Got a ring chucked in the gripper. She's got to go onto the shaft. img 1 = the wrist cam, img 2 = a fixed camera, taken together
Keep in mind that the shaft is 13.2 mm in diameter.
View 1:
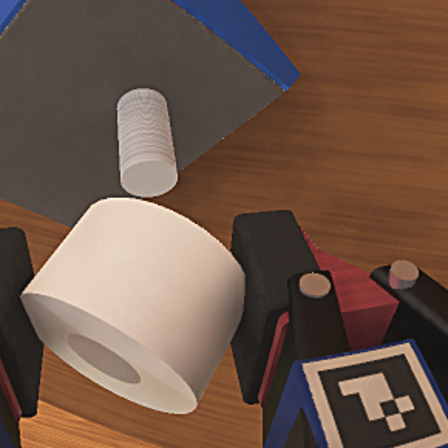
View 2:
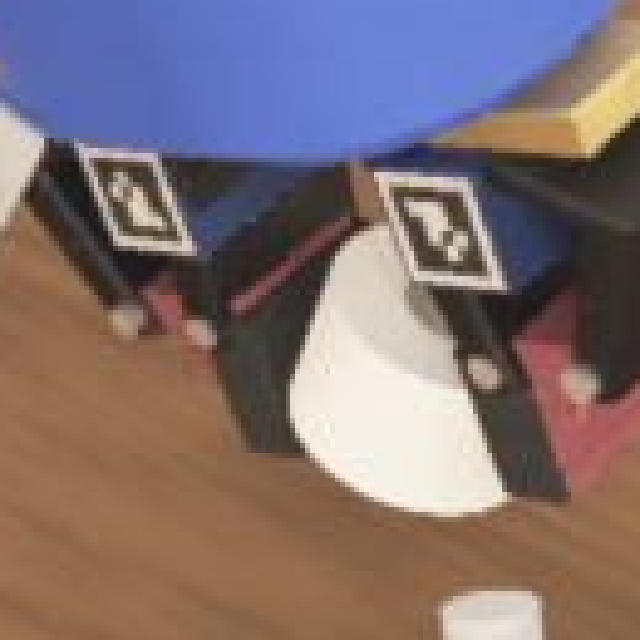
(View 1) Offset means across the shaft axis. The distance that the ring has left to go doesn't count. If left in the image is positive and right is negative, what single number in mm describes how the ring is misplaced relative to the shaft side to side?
-1 mm

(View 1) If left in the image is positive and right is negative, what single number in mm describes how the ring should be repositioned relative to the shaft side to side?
+1 mm

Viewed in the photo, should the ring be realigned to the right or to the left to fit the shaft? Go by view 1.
Left

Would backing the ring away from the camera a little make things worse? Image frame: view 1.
No

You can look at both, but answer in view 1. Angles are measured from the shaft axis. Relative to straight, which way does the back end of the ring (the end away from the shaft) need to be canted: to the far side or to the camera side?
Far side

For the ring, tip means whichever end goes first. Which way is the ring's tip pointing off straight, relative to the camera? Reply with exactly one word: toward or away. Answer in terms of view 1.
away

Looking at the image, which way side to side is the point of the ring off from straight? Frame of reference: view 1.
Right
